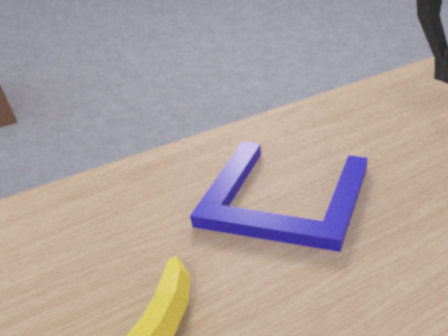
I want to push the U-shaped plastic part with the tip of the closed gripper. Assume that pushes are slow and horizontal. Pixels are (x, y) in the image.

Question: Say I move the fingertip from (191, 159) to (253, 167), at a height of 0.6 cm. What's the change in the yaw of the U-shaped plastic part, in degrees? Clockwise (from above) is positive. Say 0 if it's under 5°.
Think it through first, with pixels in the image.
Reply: In the image, it goes mostly right.
The center of mass is at (280, 199).
The push's line passes above the center of mass.
Pushing right, above the center of mass, turns it clockwise.
Answer: 11
